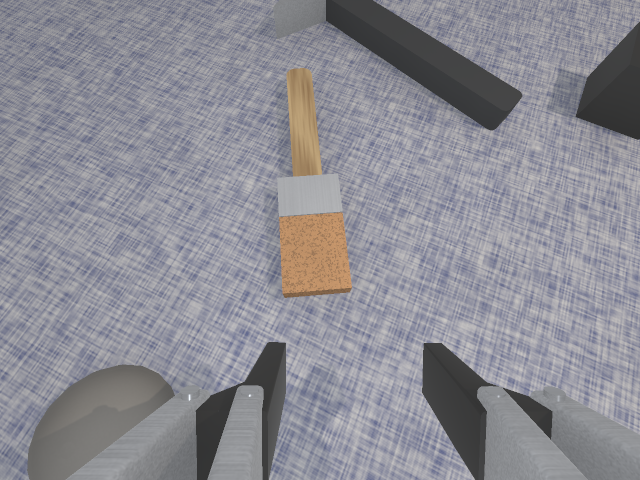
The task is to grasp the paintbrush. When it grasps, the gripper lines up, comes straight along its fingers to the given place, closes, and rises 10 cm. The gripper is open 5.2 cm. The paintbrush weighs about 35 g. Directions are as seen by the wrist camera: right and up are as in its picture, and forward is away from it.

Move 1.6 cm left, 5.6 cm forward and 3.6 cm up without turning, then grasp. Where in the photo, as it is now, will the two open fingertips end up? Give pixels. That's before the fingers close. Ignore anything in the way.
(268, 263) and (362, 263)

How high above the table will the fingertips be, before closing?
1.1 cm

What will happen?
It's held firmly, and lifts cleanly.

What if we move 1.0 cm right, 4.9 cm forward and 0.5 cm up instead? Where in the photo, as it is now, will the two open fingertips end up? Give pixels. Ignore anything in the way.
(314, 321) and (412, 321)

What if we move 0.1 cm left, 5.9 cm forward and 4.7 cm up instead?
(295, 242) and (387, 242)
